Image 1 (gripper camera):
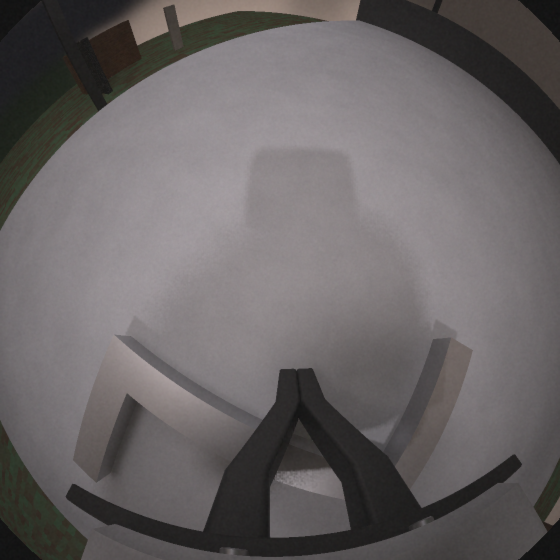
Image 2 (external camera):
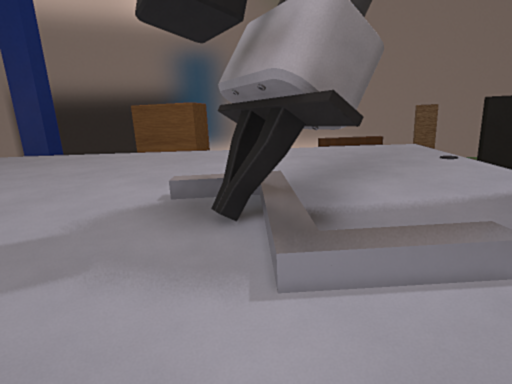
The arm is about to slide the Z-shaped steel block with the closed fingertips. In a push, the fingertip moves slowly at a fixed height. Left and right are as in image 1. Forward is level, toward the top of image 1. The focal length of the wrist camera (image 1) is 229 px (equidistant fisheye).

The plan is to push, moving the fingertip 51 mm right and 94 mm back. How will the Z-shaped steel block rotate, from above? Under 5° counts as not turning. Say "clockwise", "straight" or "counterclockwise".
clockwise
